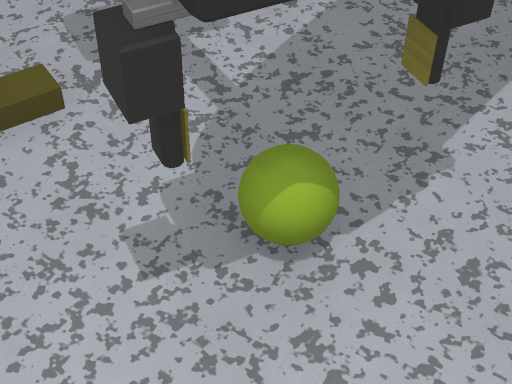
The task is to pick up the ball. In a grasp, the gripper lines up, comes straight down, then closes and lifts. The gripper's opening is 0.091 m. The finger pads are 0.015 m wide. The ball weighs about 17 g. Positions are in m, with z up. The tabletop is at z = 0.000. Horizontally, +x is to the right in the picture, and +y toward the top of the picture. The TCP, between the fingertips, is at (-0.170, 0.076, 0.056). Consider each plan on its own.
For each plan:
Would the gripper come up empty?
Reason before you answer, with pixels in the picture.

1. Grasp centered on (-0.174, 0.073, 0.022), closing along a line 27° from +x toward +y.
Open fingertips: (176, 227) and (391, 151)
Their height above the table: 0.022 m
Way in: clear.
The fingers overlap it by 0.015 m from their tips.
Width at the pads: 0.036 m
Once gripped, the pads press on it about 10° from head-on.
Weight: about 17 g
Center of mass: (288, 194), 0.001 m horizontally from the middle of where it's gripped
The pads can hold that.
Answer: No.

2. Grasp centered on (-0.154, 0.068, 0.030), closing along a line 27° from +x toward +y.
Open fingertips: (231, 221) and (447, 144)
Their height above the table: 0.030 m
Way in: clear.
The fingers overlap it by 0.007 m from their tips.
They meet a corner or a slope.
That's too steep for friction to hold.
Answer: Yes.

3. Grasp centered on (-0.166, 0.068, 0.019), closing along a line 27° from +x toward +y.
Open fingertips: (197, 243) and (411, 165)
Their height above the table: 0.019 m
Way in: clear.
The fingers overlap it by 0.018 m from their tips.
Width at the pads: 0.037 m
Once gripped, the pads press on it about 5° from head-on.
Weight: about 17 g
Center of mass: (288, 194), 0.008 m horizontally from the middle of where it's gripped
The pads can hold that.
Answer: No.

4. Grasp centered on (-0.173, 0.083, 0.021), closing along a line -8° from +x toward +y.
Open fingertips: (173, 160) and (410, 184)
Their height above the table: 0.021 m
Way in: clear.
The fingers overlap it by 0.017 m from their tips.
Width at the pads: 0.036 m
Once gripped, the pads press on it about 15° from head-on.
Weight: about 17 g
Center of mass: (288, 194), 0.010 m horizontally from the middle of where it's gripped
The pads can hold that.
Answer: No.
